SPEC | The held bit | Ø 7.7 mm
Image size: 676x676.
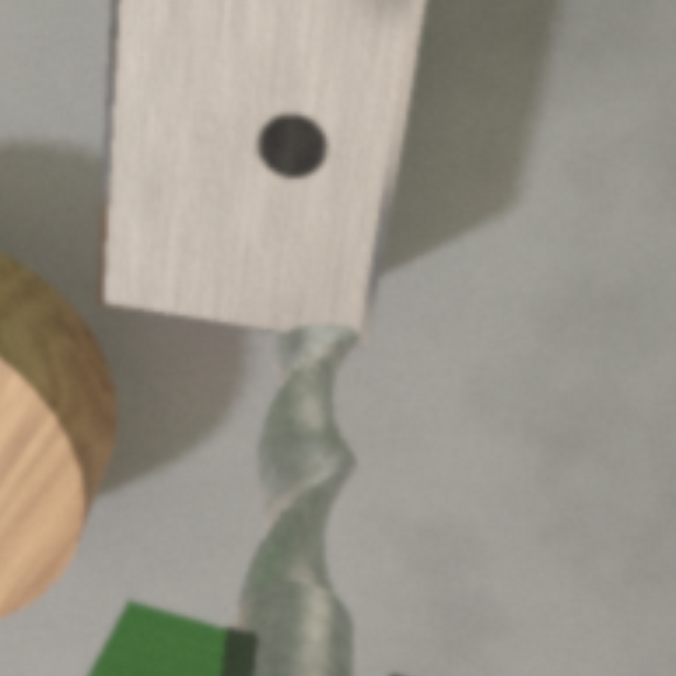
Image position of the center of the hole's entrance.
(292, 146)

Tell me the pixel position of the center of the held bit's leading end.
(316, 341)

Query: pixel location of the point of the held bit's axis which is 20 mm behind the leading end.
(306, 474)

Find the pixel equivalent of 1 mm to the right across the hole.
8.8

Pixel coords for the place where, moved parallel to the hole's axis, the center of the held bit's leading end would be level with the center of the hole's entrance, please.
(360, 130)

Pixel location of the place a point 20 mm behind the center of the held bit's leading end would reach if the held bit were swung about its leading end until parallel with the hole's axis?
(287, 483)

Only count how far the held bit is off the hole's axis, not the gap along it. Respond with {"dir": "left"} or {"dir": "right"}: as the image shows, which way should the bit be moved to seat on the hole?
{"dir": "left"}

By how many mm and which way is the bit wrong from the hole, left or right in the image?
7.0 mm right

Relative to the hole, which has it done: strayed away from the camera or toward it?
toward

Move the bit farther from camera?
Yes

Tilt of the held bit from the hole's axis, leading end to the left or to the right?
Left

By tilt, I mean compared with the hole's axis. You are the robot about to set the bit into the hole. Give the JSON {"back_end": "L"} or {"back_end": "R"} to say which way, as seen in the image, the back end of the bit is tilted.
{"back_end": "R"}

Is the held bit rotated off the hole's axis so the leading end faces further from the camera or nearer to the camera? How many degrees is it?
4° further
